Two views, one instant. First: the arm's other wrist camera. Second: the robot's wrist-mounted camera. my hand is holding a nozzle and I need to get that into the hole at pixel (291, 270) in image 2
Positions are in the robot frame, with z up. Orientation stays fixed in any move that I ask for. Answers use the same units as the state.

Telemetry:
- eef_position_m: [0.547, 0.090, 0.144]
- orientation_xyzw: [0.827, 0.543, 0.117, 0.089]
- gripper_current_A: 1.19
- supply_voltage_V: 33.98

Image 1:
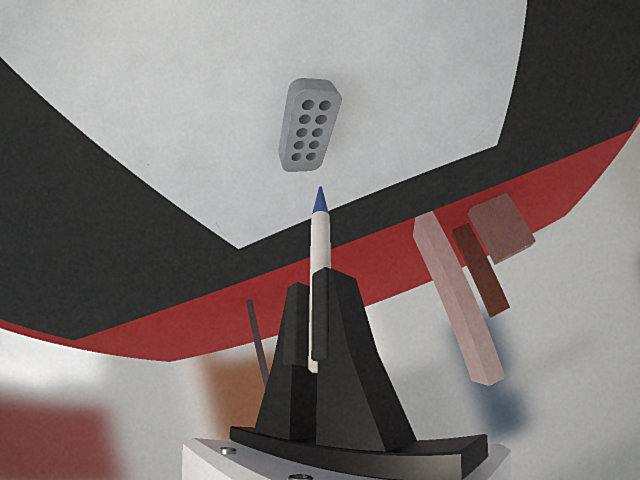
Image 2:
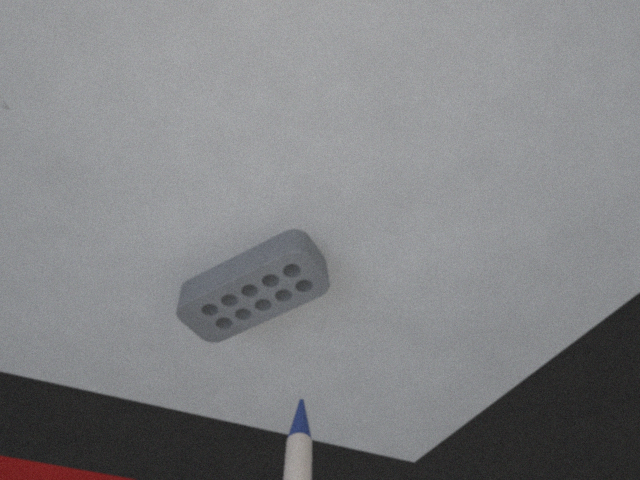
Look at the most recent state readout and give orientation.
[0.827, 0.543, 0.117, 0.089]
